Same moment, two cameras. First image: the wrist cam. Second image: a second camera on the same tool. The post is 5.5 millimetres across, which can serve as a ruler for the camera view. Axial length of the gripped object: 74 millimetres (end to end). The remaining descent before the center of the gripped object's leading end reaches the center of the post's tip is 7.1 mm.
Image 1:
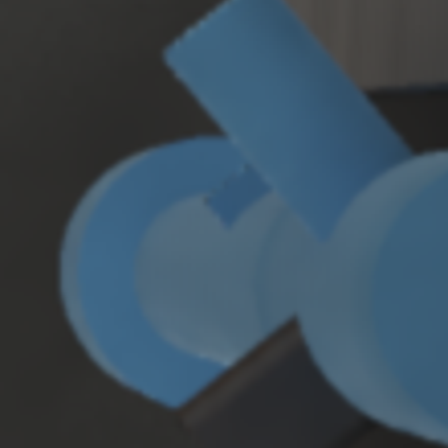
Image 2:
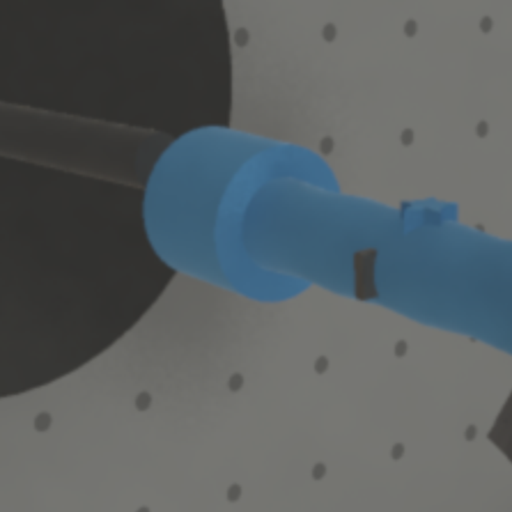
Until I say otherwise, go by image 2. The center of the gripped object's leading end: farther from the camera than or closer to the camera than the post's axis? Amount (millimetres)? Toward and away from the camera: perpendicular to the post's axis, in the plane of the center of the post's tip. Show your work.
Leading end at [205, 200], post at [158, 161]
Gap along the axis ≈ 7.1 mm
Pushed straight on, it lands at [156, 189]
Its miss has a component of 4.1 px farther from the camera
Scale that way ≈ 8.62 px/mm
Offset = 4.1 / 8.62 = 0.5 mm
Answer: Farther, 0.5 mm

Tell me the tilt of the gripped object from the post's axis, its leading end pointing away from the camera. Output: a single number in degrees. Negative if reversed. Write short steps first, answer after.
Leading end at [205, 200]
30 mm back along its center line: [440, 273]
If it were straight, that would be at [458, 259]
The difference has a component of 14.5 px closer to the camera
At about 9.27 px/mm, that's 14.5 / 9.27 = 1.6 mm
Its back end leans asin(1.6 / 30) = 3° that way, so its leading end points farther from the camera
Answer: 3

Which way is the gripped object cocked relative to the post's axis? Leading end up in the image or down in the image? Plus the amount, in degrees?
Up, 2°
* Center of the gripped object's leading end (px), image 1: [189, 273]
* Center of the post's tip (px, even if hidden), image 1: [202, 306]
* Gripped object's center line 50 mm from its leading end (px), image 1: [361, 288]
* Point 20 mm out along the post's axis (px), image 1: [240, 339]
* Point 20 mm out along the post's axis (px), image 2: [306, 192]
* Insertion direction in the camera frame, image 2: [-0.58, -0.12, 0.81]
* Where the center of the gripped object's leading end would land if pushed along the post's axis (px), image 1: [178, 264]

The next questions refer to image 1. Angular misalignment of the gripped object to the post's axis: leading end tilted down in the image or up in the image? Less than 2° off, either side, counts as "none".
Down
